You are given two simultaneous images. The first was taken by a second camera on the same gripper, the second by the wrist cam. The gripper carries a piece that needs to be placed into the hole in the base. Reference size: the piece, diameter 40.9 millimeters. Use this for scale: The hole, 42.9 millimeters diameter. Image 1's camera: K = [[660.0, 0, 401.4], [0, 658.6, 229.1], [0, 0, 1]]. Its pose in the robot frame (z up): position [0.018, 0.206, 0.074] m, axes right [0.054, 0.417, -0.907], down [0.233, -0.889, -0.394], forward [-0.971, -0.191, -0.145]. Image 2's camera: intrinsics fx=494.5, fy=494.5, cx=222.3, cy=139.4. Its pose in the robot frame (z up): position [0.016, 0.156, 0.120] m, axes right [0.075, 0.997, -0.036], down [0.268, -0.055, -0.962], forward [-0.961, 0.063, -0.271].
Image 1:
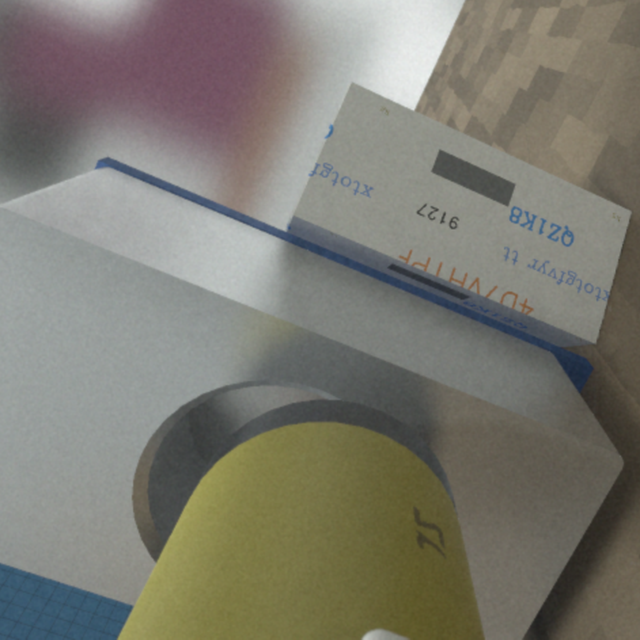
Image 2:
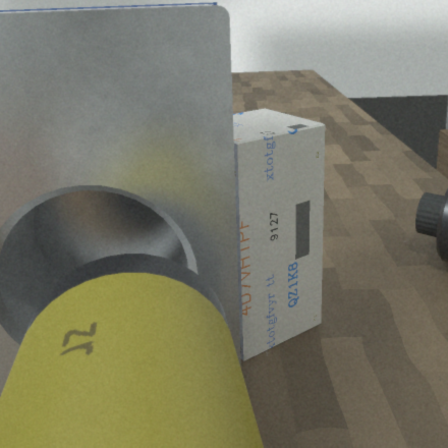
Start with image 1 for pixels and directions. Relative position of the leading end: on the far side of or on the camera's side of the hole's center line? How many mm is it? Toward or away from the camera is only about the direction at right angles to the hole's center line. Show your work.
Image 1: leading end at [326, 516], hole at [269, 503]
Image 2: leading end at [130, 340], hole at [93, 283]
Let g be the gap along the axis, d the offset away from image 1's camera, and s the offset to the right in image 1
s ≈ 9.7 mm
In image 1 it looks 0.6 mm out along the axis: 0.6 g + 0.8 d - 0.05 s = 0.6
In image 2 it looks 10.9 mm across the axis (right is positive): -0.81 d + 0.59 s = 10.9
Solving: g = 10.3 mm, d = -6.4 mm
Answer: 6.4 mm to the camera's side
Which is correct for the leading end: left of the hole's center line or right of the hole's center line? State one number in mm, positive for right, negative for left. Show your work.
Leading end at [326, 516], hole at [269, 503]
Gap along the axis ≈ 10.5 mm
Pushed straight in, it lands at [329, 477]
Its miss has a component of 55.7 px right
Scale that way ≈ 5.75 px/mm
Offset = 55.7 / 5.75 = 9.7 mm
Answer: 9.7
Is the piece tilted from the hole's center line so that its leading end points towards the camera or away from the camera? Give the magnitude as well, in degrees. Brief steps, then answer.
Leading end at [326, 516]
20 mm back along its center line: [314, 605]
If it were straight, that would be at [317, 618]
The difference has a component of 12.0 px towards the camera
At about 6.52 px/mm, that's 12.0 / 6.52 = 1.8 mm
Its rear end leans asin(1.8 / 20) = 5° that way, so its leading end points away from the camera
Answer: 5° away
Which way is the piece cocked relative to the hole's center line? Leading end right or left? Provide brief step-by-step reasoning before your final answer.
Leading end at [326, 516]
20 mm back along its center line: [314, 605]
If it were straight, that would be at [317, 618]
The difference has a component of 4.6 px left
At about 7.75 px/mm, that's 4.6 / 7.75 = 0.6 mm
Its rear end leans asin(0.6 / 20) = 2° that way, so its leading end points right
Answer: Right
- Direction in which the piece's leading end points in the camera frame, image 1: [-0.04, -0.14, 0.99]
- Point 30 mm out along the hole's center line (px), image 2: [61, 381]
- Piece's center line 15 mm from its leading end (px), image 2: [128, 390]
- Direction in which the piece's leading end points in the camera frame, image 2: [-0.15, -0.21, 0.97]
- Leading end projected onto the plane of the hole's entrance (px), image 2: [135, 310]
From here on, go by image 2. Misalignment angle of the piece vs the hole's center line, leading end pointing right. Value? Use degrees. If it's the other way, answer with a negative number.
-4
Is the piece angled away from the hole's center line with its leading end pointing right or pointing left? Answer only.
Left
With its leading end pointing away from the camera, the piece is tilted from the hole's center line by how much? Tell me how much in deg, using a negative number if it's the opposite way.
4
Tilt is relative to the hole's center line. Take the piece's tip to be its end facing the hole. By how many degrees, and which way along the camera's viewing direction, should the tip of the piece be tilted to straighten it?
4° toward the camera
